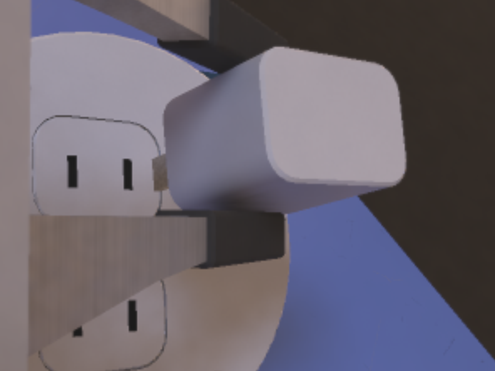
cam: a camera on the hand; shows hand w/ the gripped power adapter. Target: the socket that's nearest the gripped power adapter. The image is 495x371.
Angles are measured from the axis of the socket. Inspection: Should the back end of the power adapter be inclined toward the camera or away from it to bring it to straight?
The back end should be inclined 2° away from the camera.
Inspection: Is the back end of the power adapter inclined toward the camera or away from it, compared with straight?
The back end is inclined 2° toward the camera.
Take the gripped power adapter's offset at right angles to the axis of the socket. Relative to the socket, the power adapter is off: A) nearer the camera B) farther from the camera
B
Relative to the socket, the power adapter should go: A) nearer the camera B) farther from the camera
A
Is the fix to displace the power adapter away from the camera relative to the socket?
No
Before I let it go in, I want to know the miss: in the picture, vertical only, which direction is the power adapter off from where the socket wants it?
Down
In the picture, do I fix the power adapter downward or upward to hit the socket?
Fix it upward in the picture.
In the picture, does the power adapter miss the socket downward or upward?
It misses downward in the picture.
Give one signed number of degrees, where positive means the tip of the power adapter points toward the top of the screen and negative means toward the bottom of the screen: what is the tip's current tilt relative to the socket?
-5
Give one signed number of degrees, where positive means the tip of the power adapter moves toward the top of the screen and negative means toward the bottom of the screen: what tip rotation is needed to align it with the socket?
5
